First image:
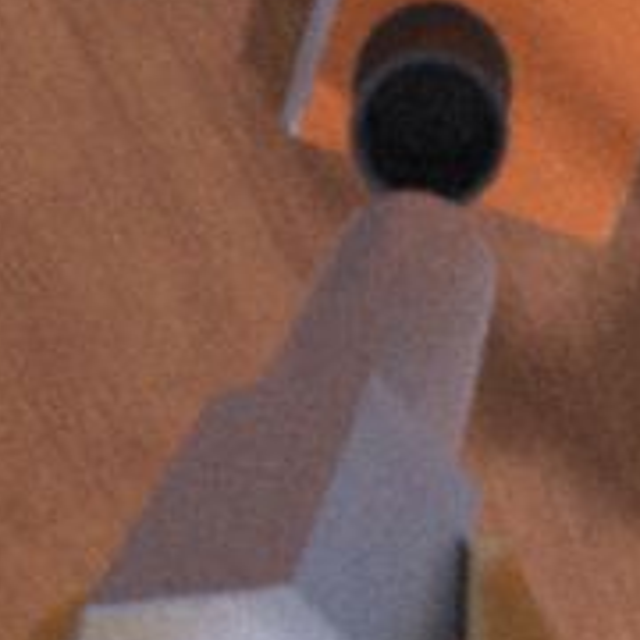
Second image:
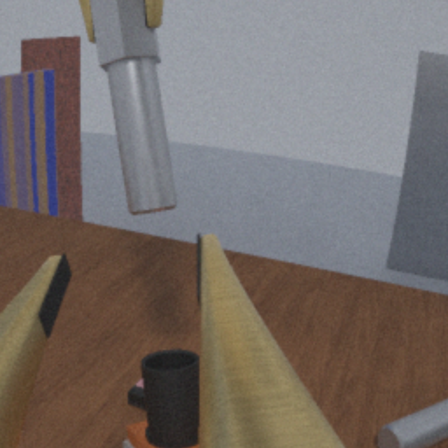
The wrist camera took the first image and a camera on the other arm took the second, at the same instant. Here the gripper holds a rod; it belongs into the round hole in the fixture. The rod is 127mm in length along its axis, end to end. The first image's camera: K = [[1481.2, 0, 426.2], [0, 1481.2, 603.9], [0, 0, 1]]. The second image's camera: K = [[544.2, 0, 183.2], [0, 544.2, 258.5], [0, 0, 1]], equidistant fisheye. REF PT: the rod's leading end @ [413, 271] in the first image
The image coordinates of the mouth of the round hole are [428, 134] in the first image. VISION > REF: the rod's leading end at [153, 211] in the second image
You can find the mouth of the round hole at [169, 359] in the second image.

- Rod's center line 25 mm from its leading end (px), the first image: [392, 327]
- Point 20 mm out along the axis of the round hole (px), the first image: [426, 158]
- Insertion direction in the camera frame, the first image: [0.02, -0.51, 0.86]
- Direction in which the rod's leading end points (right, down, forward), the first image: [0.12, -0.52, 0.85]
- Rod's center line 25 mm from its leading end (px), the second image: [146, 165]
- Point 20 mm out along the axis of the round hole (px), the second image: [166, 326]
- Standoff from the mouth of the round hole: 85.2 mm
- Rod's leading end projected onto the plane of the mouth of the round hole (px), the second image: [167, 360]
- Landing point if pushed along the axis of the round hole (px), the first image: [425, 141]

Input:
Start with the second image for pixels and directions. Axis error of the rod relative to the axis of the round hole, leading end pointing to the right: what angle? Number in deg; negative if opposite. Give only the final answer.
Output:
4

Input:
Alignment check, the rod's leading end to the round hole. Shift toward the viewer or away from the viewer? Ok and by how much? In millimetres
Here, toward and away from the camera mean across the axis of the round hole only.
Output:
0.5 mm away

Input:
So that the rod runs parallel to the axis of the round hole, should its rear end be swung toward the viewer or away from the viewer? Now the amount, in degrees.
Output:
4 degrees toward

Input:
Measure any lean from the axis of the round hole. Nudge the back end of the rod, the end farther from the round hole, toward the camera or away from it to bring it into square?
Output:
Toward the camera
